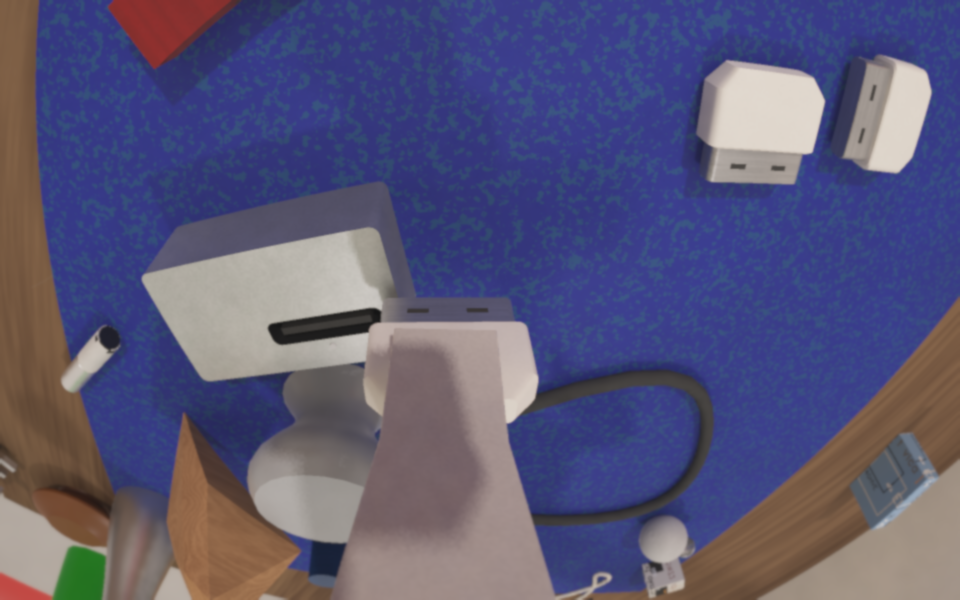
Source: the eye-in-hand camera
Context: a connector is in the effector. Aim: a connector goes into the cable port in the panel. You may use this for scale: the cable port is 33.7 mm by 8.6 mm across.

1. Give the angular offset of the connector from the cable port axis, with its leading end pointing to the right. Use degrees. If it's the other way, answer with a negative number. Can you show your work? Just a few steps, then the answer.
Leading end at [446, 308]
10 mm back along its center line: [448, 335]
If it were straight, that would be at [447, 335]
The difference has a component of 0.4 px to the right
At about 4.1 px/mm, that's 0.4 / 4.1 = 0.1 mm
Its rear end leans asin(0.1 / 10) = 1° that way, so its leading end points to the left
Answer: -1
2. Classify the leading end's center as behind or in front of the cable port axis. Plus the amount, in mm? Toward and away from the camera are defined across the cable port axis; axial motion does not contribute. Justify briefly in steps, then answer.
Leading end at [446, 308], cable port at [325, 327]
Gap along the axis ≈ 2.6 mm
Pushed straight in, it lands at [446, 302]
Its miss has a component of 38.1 px toward the viewer
Scale that way ≈ 2.87 px/mm
Offset = 38.1 / 2.87 = 13.3 mm
Answer: 13.3 mm in front
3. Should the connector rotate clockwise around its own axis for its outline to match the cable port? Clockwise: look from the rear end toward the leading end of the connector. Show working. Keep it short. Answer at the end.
Across its leading end, its midline runs from [382, 309] to [510, 308]
Matched to the cable port, that would run from [384, 318] to [510, 298]
So it's rolled about 11° clockwise
Answer: No
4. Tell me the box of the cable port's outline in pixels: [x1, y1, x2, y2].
[267, 307, 385, 344]
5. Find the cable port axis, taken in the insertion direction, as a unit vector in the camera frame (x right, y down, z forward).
[-0.07, -0.62, 0.78]
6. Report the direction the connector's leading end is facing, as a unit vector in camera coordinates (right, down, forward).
[-0.08, -0.63, 0.77]
